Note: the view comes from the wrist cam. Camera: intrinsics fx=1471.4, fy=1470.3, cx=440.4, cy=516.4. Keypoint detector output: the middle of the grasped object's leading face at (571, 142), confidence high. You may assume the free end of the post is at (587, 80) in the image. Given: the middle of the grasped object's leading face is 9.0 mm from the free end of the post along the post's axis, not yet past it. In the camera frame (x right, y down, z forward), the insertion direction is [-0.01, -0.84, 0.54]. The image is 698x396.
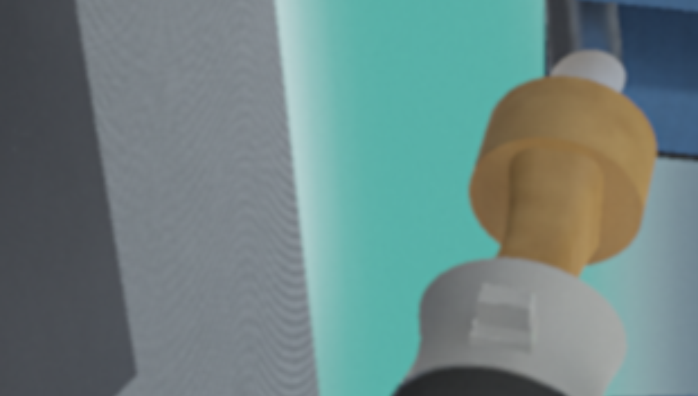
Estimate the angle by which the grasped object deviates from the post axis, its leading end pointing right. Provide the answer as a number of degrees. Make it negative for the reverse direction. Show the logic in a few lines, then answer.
Leading end at (571, 142)
30 mm back along its center line: (510, 374)
If it were straight, that would be at (590, 380)
The difference has a component of 79.2 px left
At about 11.24 px/mm, that's 79.2 / 11.24 = 7.0 mm
Its back end leans asin(7.0 / 30) = 13° that way, so its leading end points right
Final answer: +13
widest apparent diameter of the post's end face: 76 px
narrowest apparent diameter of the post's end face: 58 px
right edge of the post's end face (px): (624, 76)
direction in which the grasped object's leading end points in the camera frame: [0.23, -0.82, 0.52]
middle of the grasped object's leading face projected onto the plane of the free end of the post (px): (566, 80)
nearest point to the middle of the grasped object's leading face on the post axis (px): (592, 142)
